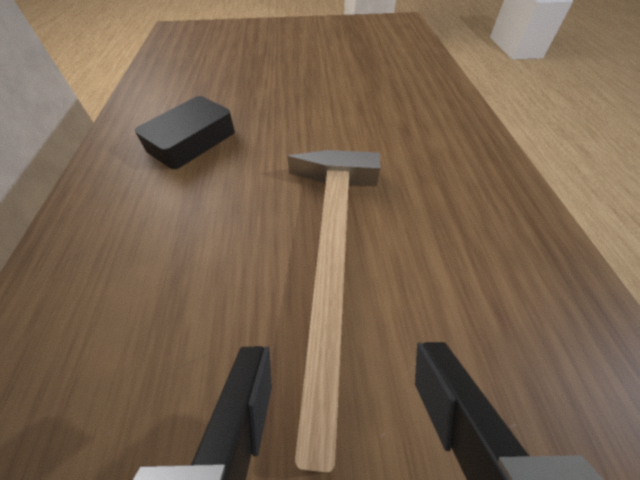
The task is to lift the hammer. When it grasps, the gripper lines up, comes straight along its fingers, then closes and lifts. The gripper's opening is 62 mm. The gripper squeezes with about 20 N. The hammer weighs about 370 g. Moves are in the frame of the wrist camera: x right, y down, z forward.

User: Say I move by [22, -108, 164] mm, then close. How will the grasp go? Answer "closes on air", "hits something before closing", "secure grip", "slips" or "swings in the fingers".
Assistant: secure grip
